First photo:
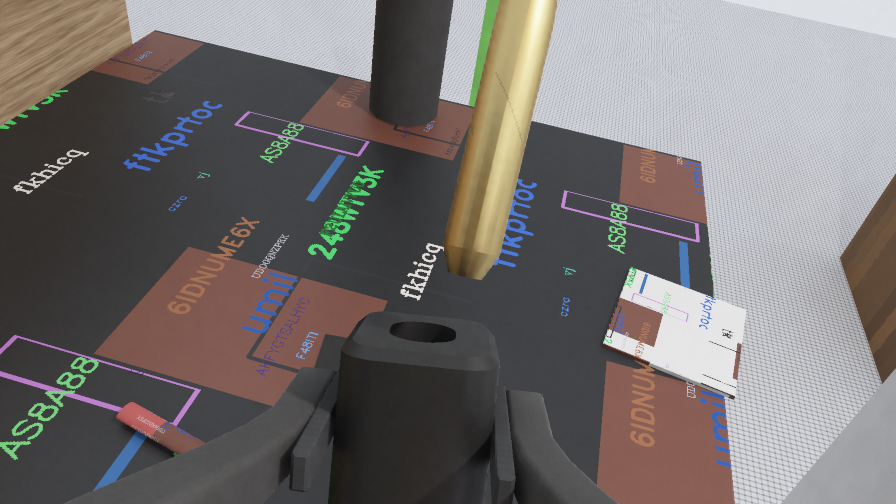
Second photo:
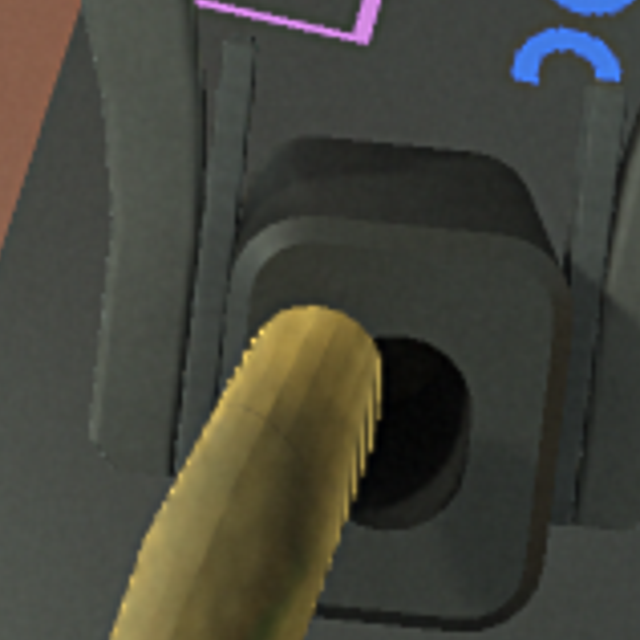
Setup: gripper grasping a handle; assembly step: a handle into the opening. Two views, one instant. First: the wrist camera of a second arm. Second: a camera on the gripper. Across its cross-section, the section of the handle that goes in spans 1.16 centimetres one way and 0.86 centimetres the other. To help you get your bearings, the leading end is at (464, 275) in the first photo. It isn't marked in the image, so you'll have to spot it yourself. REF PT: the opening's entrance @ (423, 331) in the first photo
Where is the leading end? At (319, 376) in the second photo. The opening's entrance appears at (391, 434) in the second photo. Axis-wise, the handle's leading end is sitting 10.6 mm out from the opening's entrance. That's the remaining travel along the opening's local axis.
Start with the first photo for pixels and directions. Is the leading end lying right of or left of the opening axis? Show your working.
Leading end at (464, 275), opening at (423, 331)
Gap along the axis ≈ 10.6 mm
Pushed straight in, it lands at (457, 344)
Its miss has a component of 35.3 px right
Scale that way ≈ 6.44 px/mm
Offset = 35.3 / 6.44 = 5.5 mm
=> right
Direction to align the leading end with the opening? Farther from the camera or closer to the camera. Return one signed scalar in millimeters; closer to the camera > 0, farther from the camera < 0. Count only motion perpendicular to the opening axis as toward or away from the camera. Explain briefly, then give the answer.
The first photo: leading end at (464, 275), opening at (423, 331)
The second photo: leading end at (319, 376), opening at (391, 434)
Let g be the gap along the axis, d the offset away from the first photo's camera, and s the offset to the right in the first photo
s ≈ 5.5 mm
In the first photo it looks 8.9 mm out along the axis: 0.97 g + 0.23 d - 0.01 s = 8.9
In the second photo it looks -4.0 mm out along the axis: 0.26 g + 0.95 d - 0.18 s = -4.0
Solving: g = 10.7 mm, d = -6.1 mm
=> -6.1
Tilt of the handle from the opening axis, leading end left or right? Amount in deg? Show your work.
Leading end at (464, 275)
30 mm back along its center line: (510, 77)
If it were straight, that would be at (486, 70)
The difference has a component of 25.7 px right
At about 6.85 px/mm, that's 25.7 / 6.85 = 3.8 mm
Its back end leans asin(3.8 / 30) = 7° that way, so its leading end points left
=> left, 7 degrees
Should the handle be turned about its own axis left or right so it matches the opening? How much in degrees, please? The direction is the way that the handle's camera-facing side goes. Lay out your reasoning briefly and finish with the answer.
Across its leading end, its midline runs from (447, 271) to (481, 279)
Matched to the opening, that would run from (447, 271) to (481, 279)
So it's rolled about 0°
=> 0 degrees
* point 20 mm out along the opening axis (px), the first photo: (435, 206)
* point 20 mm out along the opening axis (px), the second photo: (399, 519)
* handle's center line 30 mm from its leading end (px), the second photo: (244, 547)
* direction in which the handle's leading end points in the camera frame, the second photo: [0.17, -0.25, 0.95]
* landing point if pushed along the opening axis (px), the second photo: (320, 339)
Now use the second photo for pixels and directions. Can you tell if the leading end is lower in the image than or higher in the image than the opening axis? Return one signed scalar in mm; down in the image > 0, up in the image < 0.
-6.5
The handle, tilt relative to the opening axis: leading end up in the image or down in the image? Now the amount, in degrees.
up, 4 degrees
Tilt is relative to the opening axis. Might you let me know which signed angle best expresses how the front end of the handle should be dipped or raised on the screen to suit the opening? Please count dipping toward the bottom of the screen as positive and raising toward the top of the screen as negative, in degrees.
+4°
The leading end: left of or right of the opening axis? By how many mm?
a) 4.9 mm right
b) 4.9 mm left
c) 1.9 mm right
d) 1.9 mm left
b
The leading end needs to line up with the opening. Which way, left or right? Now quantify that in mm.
right, 4.9 mm
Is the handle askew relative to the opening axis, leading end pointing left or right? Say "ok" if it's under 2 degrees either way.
right
